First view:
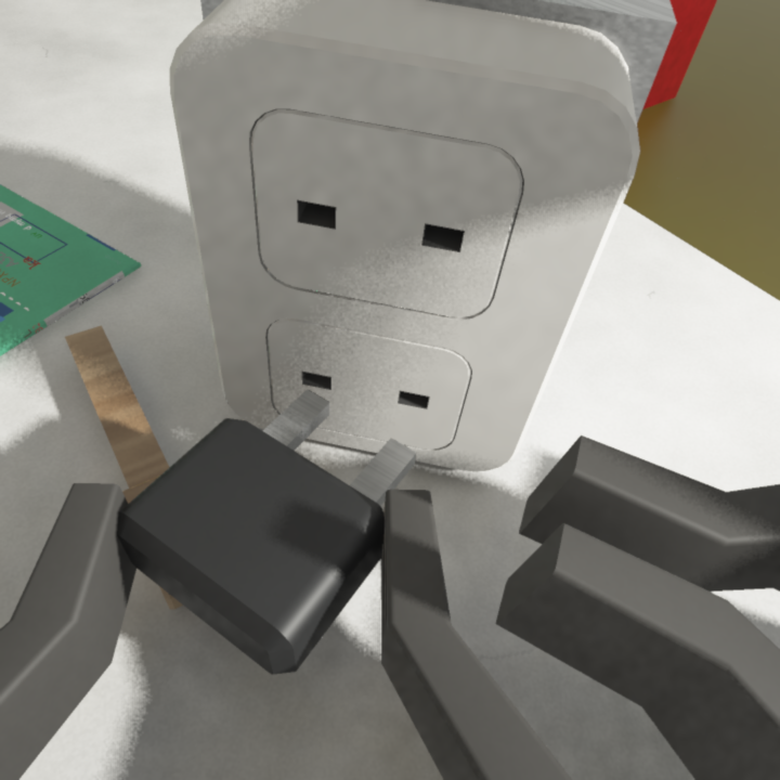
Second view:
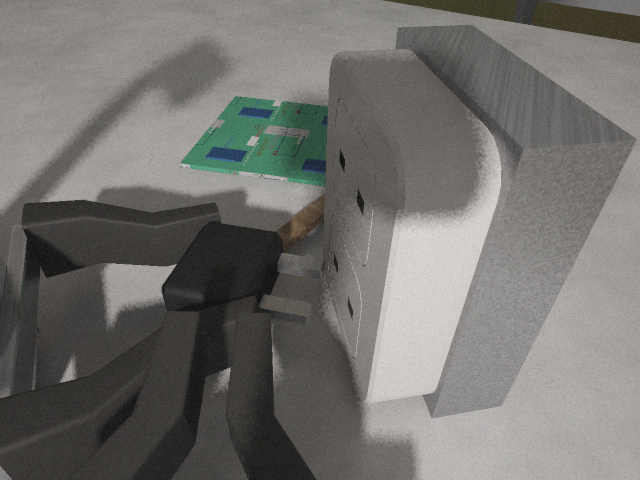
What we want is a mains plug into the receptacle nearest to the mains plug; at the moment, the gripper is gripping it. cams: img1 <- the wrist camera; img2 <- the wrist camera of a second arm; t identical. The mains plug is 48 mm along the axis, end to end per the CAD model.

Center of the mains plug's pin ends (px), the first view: (360, 424)
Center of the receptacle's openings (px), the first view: (364, 390)
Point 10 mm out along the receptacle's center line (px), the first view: (355, 425)
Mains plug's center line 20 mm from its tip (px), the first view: (300, 489)
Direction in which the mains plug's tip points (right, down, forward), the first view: [0.56, -0.60, 0.57]
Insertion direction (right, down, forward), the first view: [0.18, -0.74, 0.65]
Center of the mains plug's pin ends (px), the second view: (316, 290)
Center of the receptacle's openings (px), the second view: (342, 284)
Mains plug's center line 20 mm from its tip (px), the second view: (261, 280)
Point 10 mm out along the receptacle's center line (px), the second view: (314, 288)
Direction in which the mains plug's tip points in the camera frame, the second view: [0.98, 0.16, -0.15]
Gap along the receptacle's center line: 9.4 mm
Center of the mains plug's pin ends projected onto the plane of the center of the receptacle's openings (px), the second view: (343, 287)
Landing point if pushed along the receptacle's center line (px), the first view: (369, 391)
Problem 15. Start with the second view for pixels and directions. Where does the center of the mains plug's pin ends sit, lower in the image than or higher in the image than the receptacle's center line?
Lower
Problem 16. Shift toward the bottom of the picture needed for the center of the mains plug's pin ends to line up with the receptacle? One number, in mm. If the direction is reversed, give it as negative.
-0.9
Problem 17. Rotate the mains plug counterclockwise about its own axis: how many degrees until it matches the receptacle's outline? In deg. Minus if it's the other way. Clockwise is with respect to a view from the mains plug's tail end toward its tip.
-2
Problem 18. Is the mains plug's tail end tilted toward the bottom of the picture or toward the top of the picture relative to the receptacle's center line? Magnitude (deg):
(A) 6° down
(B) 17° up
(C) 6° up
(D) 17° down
B
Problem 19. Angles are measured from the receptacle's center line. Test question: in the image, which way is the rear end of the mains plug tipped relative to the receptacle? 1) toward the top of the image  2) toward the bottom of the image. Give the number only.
1
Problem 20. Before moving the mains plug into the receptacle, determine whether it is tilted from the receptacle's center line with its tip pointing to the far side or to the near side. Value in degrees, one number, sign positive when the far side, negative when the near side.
-17
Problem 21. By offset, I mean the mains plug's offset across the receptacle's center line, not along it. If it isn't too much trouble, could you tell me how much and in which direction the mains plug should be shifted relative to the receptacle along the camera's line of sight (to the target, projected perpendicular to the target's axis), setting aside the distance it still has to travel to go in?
0.6 mm away from the camera
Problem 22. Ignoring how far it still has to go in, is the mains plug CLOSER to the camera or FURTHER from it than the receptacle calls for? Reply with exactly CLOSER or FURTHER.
CLOSER
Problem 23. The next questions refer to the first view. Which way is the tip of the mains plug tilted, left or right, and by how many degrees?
Right, 23 degrees
